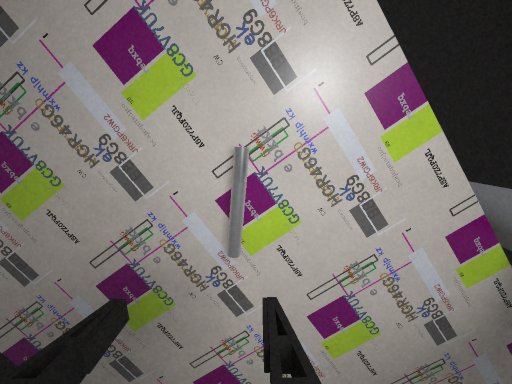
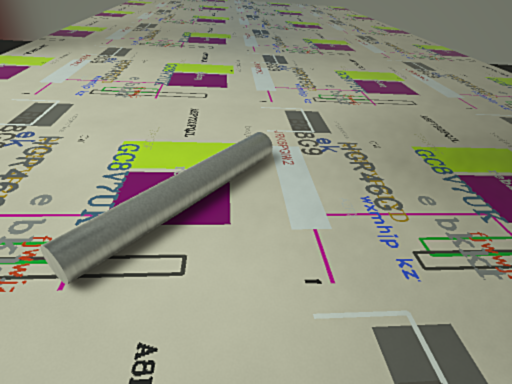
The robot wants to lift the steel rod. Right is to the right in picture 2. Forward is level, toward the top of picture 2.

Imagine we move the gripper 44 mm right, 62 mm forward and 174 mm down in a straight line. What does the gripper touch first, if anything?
Nothing
